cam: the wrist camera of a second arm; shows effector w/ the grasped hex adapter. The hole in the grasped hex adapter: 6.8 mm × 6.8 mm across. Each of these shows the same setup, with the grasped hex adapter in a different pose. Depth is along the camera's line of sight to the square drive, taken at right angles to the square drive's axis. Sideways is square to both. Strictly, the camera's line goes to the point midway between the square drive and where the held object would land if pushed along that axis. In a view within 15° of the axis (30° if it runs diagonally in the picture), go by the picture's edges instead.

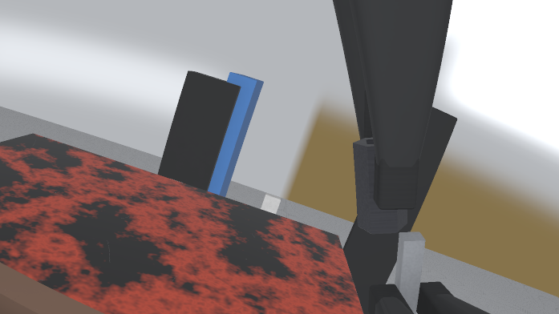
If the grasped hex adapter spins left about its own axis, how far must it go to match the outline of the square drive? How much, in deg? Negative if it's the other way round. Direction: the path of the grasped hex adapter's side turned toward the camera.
-8
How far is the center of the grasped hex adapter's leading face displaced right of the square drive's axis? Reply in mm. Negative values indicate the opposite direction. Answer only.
-9

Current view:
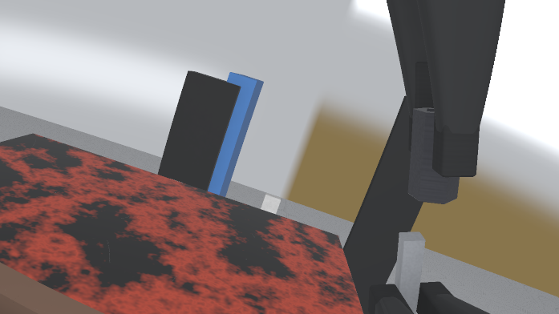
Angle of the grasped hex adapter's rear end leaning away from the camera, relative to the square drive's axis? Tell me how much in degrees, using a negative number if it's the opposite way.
0
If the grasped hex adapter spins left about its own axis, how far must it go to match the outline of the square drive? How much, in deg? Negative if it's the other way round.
-20
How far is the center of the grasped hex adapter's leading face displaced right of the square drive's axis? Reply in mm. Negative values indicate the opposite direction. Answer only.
5

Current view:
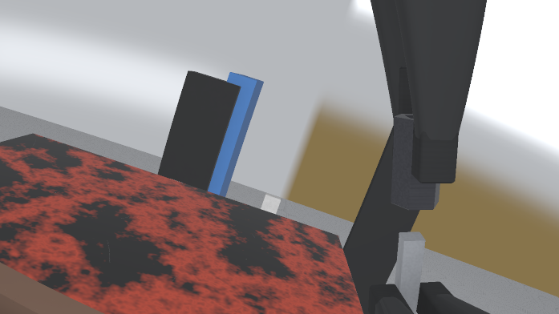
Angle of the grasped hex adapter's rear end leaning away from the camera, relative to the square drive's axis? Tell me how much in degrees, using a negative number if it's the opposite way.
0
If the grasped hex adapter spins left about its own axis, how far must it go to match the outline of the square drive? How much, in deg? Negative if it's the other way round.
0
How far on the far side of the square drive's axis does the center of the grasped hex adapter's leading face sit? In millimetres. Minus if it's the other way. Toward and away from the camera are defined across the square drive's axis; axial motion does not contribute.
0
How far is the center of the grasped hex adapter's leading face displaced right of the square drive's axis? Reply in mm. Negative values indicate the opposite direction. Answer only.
0

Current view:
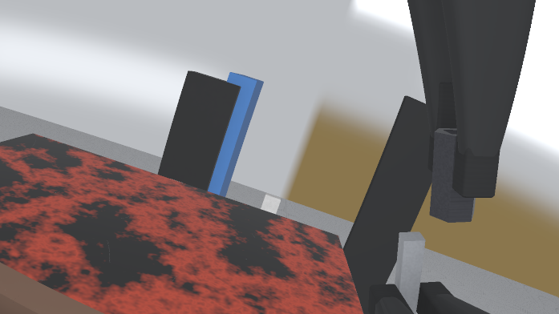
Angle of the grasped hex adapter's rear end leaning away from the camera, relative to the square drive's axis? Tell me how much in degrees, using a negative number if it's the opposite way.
0
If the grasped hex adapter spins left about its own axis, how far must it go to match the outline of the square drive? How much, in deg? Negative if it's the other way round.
1
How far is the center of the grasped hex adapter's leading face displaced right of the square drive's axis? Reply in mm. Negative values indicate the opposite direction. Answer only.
11

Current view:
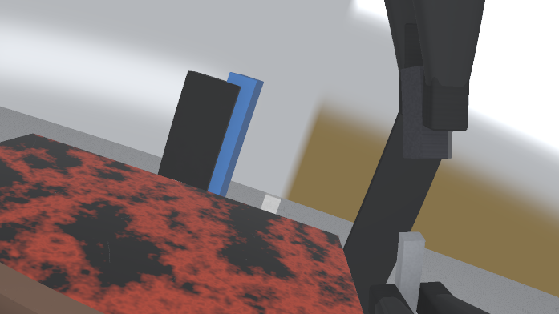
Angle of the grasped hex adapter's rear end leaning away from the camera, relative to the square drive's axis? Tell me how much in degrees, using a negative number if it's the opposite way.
12
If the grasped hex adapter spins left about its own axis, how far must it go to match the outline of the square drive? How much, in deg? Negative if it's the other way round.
0
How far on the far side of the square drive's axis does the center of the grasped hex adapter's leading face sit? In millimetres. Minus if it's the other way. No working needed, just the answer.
0
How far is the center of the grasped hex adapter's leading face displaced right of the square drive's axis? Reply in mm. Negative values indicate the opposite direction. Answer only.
3

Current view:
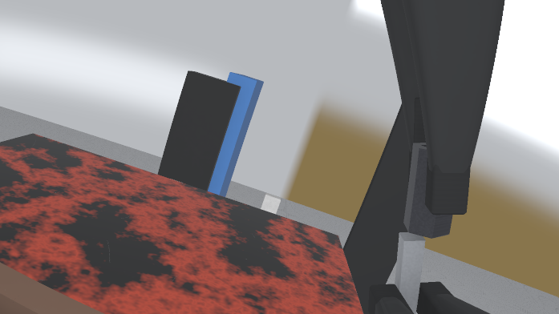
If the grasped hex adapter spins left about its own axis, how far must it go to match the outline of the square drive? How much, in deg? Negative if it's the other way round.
27
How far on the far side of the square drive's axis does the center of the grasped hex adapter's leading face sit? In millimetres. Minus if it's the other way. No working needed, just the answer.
2
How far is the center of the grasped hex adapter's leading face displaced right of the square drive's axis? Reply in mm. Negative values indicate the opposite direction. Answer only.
4

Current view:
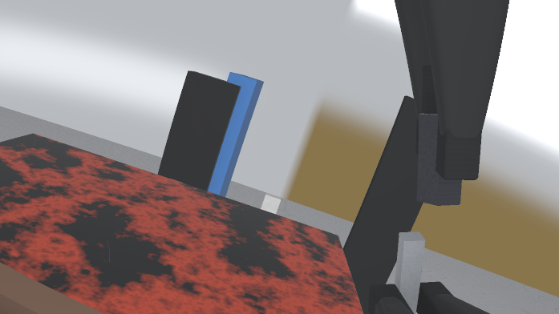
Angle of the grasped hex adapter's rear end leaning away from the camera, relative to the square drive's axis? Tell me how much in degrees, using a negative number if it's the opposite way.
5
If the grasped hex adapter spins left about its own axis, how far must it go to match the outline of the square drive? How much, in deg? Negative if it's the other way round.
6
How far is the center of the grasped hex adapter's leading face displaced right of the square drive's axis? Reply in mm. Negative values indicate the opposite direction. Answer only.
7

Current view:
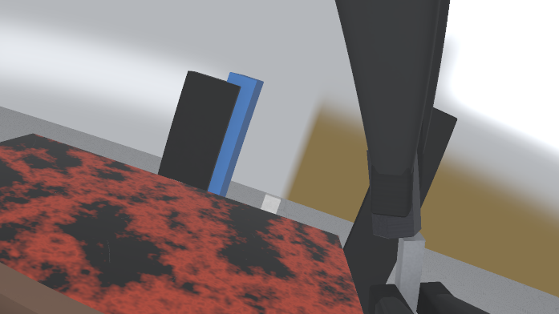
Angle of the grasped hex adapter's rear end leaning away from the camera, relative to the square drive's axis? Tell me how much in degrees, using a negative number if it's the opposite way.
7
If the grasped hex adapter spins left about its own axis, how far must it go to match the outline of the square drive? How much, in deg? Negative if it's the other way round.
-3
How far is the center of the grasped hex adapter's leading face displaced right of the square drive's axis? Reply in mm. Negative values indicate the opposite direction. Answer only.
-4
